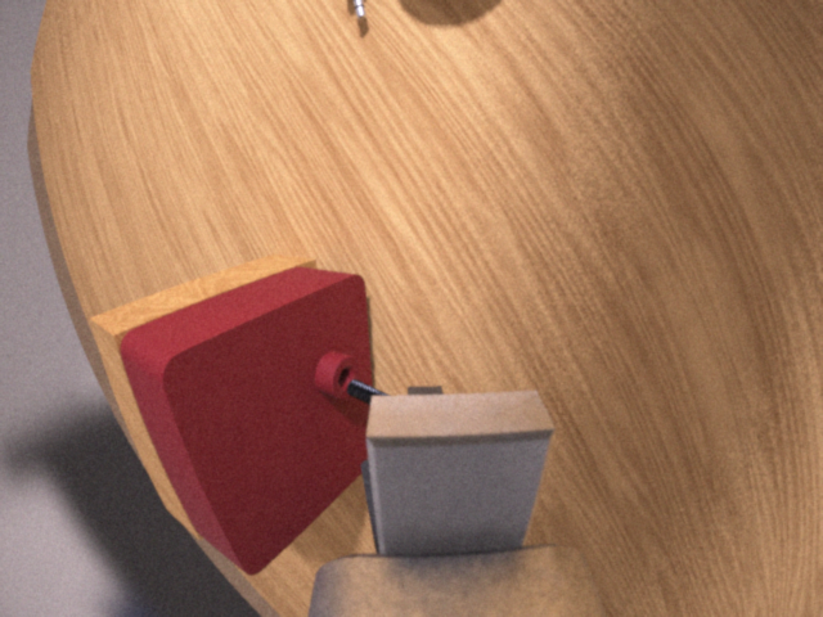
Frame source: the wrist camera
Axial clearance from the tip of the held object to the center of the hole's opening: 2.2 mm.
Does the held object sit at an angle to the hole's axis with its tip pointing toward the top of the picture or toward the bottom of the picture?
up
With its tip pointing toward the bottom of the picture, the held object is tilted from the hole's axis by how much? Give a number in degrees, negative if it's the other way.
-5
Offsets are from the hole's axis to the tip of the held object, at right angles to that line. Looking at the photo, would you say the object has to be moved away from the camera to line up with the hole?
No
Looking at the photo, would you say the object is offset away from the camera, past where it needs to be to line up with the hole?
Yes
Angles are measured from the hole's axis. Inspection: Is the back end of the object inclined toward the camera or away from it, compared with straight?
The back end is inclined 9° toward the camera.
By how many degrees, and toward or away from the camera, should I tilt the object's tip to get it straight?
9 degrees, toward the camera.
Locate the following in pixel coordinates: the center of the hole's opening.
(346, 378)
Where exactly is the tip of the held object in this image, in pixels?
(352, 387)
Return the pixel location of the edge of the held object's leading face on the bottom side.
(349, 395)
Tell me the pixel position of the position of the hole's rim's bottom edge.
(343, 387)
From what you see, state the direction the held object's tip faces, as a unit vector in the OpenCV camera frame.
[-0.77, -0.19, 0.61]
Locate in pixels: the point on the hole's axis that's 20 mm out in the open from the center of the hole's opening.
(396, 393)
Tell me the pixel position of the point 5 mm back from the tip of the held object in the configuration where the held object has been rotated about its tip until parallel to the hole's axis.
(364, 391)
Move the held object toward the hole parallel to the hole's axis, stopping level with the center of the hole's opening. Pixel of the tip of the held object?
(347, 385)
